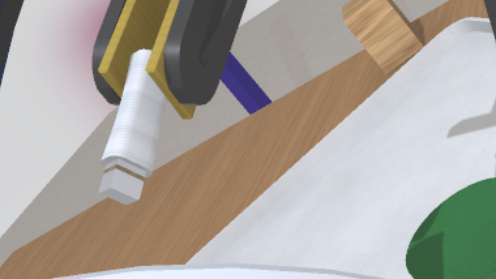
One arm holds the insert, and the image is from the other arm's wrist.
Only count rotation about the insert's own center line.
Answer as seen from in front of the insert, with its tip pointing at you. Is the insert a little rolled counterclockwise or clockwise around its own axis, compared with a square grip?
Counterclockwise
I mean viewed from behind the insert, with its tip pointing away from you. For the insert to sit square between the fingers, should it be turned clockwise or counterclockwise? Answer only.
Counterclockwise
